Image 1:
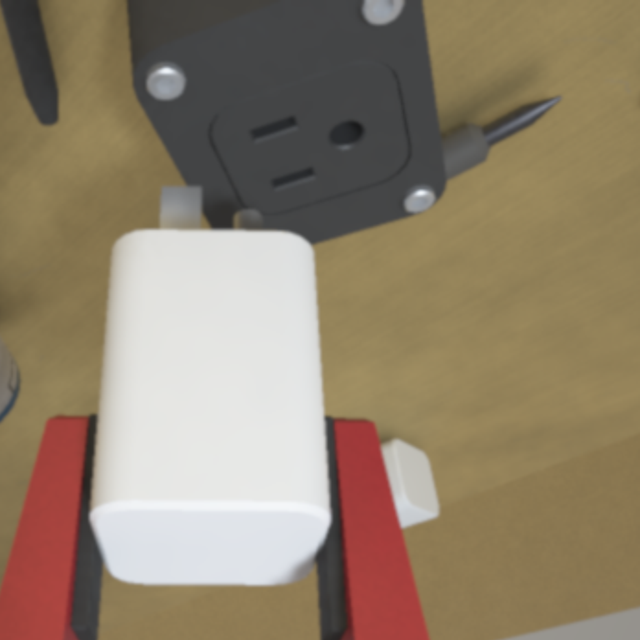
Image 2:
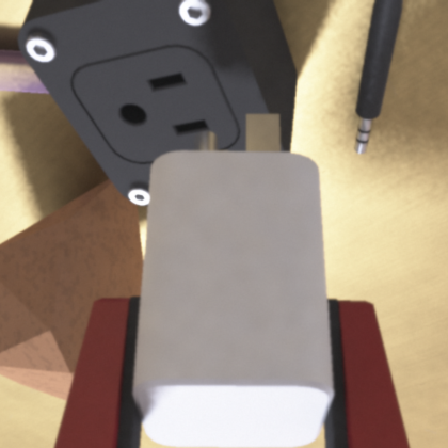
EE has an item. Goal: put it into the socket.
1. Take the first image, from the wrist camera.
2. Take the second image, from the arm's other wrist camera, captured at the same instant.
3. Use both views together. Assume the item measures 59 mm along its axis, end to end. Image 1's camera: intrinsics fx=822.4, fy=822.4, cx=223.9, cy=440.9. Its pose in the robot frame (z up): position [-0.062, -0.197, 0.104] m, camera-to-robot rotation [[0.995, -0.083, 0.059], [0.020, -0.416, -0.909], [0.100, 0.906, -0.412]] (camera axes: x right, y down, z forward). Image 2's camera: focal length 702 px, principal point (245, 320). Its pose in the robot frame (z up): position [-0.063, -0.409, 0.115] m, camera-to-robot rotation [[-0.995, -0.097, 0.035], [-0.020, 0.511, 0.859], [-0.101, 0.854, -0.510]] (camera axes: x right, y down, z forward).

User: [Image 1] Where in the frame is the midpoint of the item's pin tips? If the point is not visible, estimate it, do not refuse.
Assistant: (213, 216)

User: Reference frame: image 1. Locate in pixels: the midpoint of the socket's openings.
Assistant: (312, 146)

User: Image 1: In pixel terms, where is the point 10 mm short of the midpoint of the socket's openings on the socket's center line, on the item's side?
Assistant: (321, 192)

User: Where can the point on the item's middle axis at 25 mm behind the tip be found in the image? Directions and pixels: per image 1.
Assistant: (212, 340)

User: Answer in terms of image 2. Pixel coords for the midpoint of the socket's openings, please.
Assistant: (157, 110)

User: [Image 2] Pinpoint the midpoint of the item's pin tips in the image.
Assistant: (235, 138)

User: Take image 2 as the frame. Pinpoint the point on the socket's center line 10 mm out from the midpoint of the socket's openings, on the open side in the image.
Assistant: (149, 144)

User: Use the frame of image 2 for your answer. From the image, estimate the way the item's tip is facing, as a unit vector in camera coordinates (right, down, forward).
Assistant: [0.00, -0.89, 0.46]

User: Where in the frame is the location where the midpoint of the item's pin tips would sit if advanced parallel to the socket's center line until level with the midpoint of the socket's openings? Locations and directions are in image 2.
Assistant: (241, 102)

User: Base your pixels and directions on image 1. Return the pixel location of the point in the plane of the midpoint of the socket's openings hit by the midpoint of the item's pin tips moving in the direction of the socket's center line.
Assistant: (207, 169)

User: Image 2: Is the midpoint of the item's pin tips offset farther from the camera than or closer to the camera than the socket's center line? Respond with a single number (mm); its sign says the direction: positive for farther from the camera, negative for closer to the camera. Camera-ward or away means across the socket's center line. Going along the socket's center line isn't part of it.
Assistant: -7.2

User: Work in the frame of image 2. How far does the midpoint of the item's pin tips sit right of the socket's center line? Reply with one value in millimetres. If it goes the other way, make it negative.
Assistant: 16.9

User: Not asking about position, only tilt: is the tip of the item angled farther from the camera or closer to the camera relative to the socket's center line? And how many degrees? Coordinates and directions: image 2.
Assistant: 2° closer

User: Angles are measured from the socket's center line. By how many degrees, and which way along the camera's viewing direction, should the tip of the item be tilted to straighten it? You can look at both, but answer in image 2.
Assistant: 2° away from the camera

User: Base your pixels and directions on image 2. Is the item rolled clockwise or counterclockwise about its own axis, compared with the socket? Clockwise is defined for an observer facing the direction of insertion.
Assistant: Clockwise

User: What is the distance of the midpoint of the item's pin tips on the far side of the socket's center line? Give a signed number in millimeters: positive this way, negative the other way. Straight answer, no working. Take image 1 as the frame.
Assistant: 1.0
